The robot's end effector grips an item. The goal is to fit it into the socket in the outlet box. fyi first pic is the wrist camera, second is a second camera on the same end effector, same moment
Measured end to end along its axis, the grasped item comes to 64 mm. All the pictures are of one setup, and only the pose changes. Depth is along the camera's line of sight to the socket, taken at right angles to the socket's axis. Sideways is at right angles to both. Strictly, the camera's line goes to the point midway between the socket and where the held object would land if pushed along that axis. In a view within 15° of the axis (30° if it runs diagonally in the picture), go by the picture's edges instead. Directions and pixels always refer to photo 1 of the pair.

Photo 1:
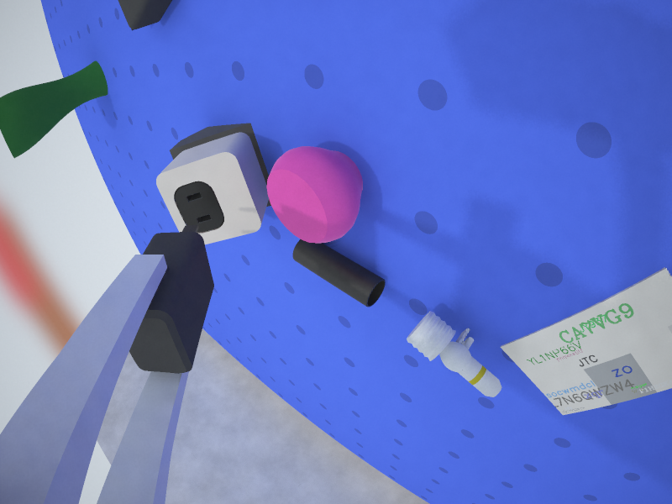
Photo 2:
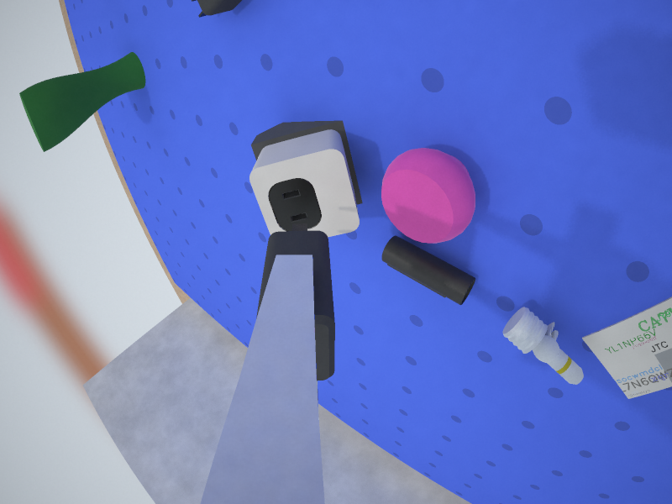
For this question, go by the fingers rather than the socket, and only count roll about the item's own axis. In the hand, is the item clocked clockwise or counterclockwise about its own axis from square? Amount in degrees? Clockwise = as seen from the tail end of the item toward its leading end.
0°

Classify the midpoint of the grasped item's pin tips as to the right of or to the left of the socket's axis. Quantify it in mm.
Right, 5.5 mm

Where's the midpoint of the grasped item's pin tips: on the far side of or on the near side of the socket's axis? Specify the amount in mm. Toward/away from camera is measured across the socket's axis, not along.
Far side, 1.4 mm

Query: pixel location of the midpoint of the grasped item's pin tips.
(195, 238)

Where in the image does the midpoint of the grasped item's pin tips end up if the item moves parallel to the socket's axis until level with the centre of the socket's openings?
(207, 215)

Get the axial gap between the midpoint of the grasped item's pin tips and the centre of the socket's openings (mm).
21.1 mm

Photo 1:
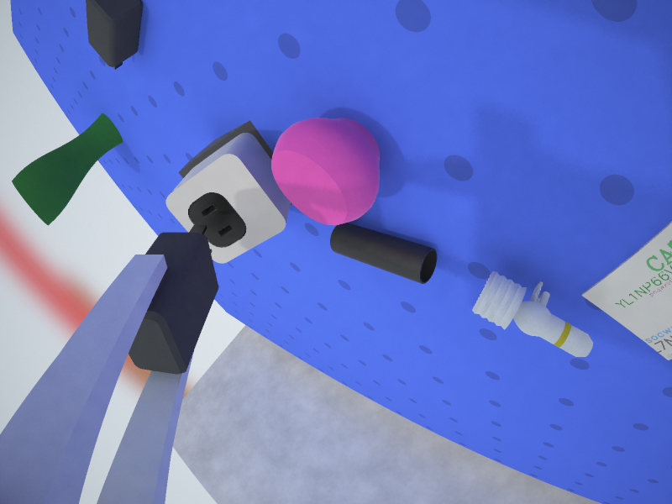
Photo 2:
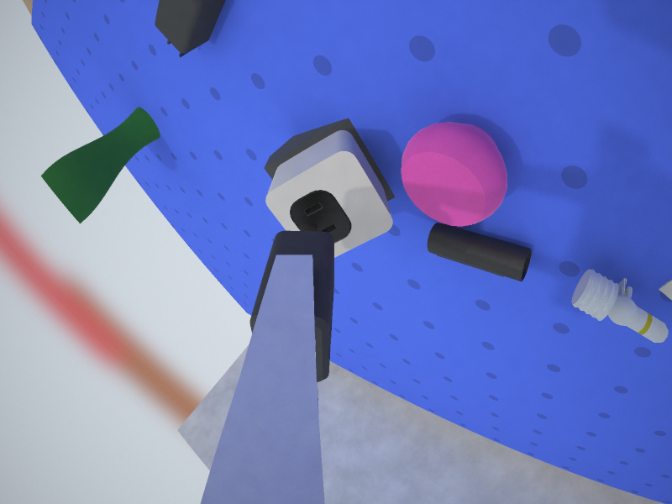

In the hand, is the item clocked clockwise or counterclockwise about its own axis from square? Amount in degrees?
0°

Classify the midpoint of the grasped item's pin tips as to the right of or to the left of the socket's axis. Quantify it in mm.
Left, 1.8 mm

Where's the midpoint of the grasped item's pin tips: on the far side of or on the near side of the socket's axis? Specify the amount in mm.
Far side, 5.4 mm

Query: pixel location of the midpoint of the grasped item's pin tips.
(203, 238)

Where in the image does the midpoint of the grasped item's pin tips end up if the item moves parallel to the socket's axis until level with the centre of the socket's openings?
(209, 227)

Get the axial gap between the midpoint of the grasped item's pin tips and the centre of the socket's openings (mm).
9.6 mm

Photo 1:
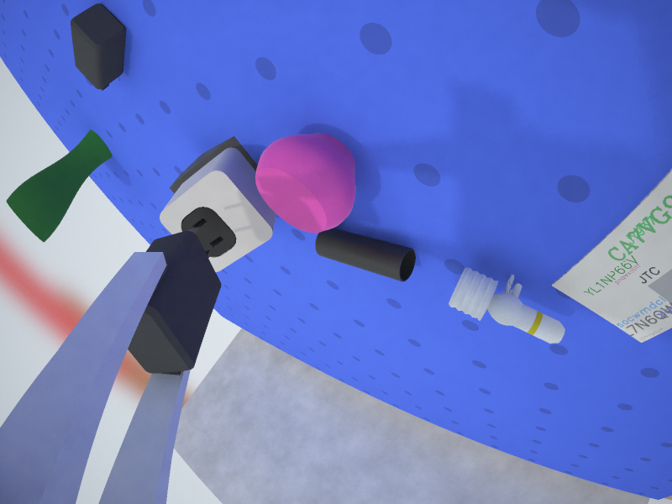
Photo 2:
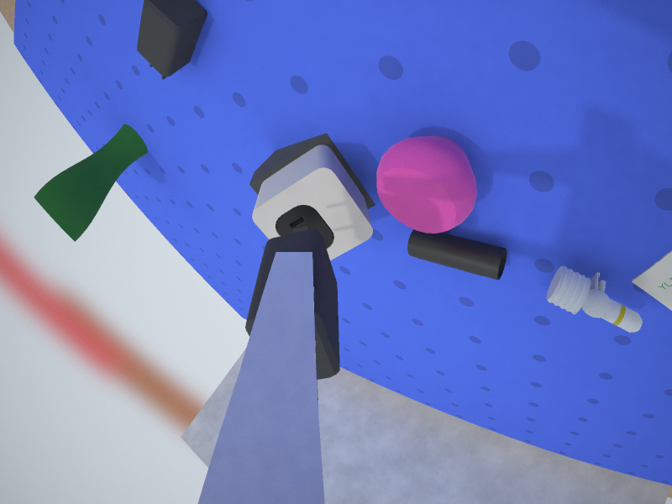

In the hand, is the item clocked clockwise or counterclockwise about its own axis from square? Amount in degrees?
Counterclockwise, 14°

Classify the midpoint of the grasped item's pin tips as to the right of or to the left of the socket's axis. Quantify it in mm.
Left, 2.3 mm

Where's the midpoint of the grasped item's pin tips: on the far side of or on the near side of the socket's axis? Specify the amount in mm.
Near side, 4.6 mm

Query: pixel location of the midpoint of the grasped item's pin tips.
(199, 241)

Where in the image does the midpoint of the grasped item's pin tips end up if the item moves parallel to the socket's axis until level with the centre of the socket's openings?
(207, 224)

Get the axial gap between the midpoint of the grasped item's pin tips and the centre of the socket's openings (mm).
15.5 mm

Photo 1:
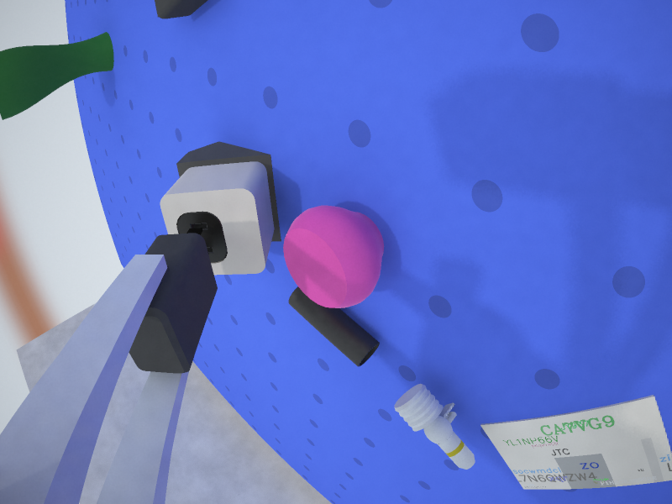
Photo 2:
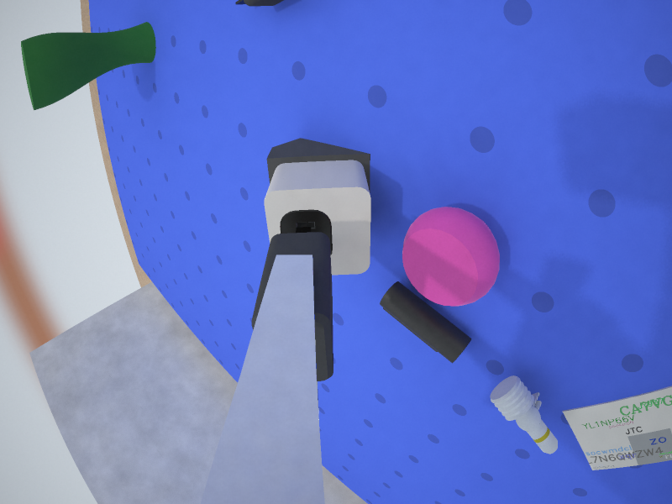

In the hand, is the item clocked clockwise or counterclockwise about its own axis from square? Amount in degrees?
Counterclockwise, 2°

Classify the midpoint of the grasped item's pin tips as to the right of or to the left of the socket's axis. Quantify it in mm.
Left, 0.5 mm

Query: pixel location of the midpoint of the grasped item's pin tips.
(199, 241)

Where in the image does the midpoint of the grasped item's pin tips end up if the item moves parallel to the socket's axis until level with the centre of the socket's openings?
(200, 238)

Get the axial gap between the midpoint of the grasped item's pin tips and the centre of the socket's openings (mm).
2.1 mm

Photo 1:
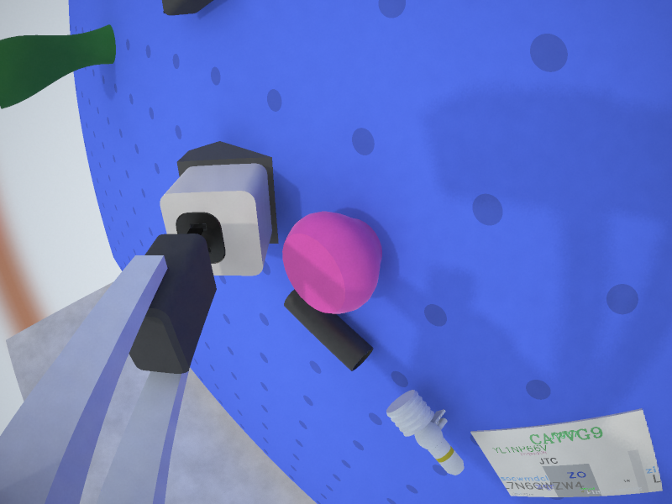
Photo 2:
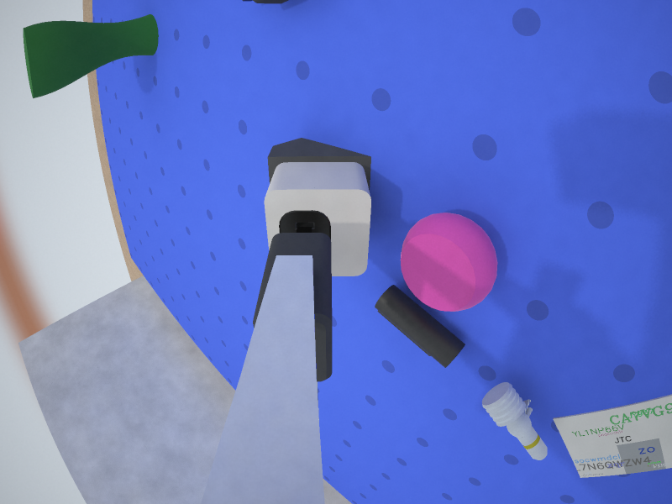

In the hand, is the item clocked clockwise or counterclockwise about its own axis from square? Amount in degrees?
0°

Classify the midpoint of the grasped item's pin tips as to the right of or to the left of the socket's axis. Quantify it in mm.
0.0 mm

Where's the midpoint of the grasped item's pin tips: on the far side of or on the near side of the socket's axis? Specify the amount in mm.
0.0 mm

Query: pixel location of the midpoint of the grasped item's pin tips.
(199, 241)

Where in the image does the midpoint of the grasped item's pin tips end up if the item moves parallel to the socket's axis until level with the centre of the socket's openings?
(200, 239)

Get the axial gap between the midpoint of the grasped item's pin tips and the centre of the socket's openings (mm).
1.8 mm

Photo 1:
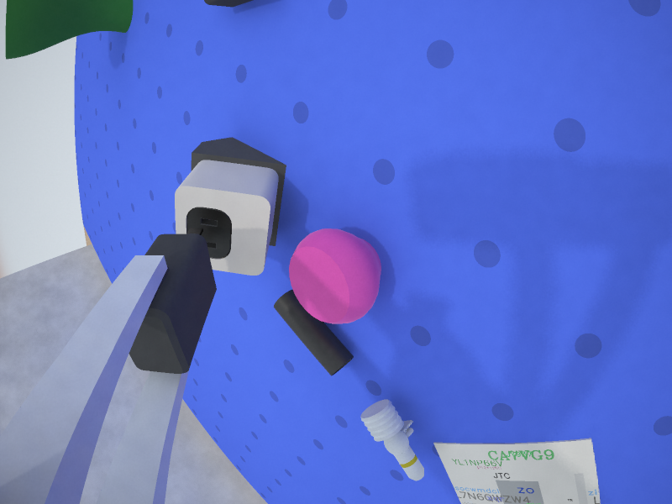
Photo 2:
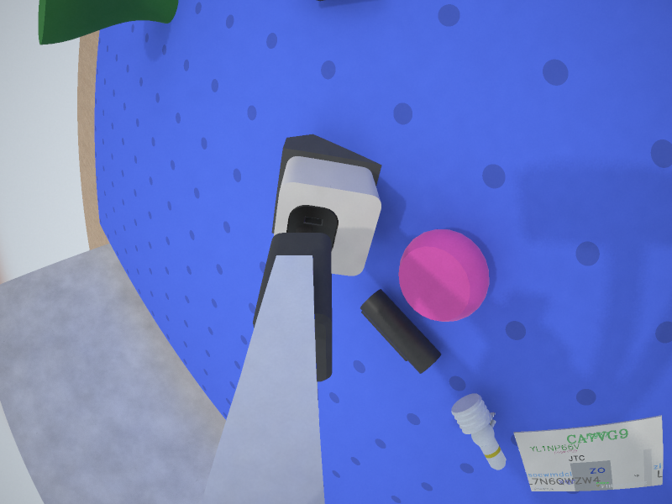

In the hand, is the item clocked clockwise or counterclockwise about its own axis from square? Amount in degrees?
0°

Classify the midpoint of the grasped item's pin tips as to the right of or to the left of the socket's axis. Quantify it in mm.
Left, 2.4 mm

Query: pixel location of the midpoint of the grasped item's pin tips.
(199, 241)

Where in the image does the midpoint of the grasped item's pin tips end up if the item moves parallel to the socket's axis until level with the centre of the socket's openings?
(203, 233)

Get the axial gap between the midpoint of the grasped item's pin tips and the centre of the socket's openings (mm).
7.0 mm
